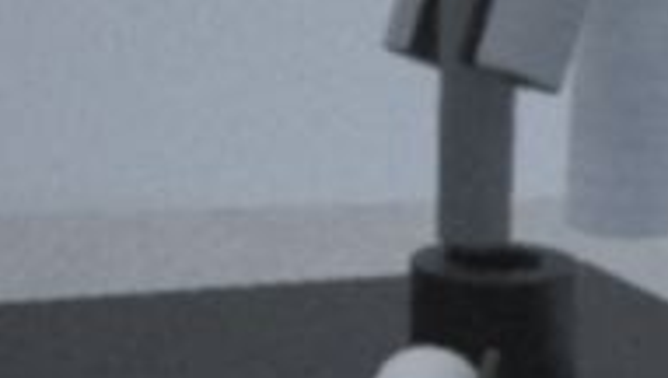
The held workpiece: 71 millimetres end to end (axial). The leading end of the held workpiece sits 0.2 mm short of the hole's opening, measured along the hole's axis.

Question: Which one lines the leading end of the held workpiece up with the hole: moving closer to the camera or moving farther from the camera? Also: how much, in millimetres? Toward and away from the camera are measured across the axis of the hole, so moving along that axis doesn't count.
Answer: Unclear from this view: probably between 17.0 mm closer and 5.0 mm closer. A closer look or another angle would help.
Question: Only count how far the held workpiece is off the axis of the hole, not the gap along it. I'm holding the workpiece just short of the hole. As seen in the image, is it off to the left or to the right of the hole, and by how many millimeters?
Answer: To the left, 4.7 mm
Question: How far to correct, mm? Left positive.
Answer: -4.7 mm
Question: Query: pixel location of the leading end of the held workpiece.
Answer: (473, 247)
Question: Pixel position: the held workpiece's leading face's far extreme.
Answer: (473, 240)
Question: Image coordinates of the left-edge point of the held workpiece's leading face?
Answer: (445, 245)
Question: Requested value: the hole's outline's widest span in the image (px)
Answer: 92 px
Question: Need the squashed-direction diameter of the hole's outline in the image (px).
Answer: 22 px
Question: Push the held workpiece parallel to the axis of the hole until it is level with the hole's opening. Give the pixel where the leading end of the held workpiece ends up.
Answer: (473, 247)
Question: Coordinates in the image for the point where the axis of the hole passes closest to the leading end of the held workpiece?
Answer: (497, 258)
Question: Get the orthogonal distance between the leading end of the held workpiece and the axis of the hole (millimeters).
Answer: 9.8 mm
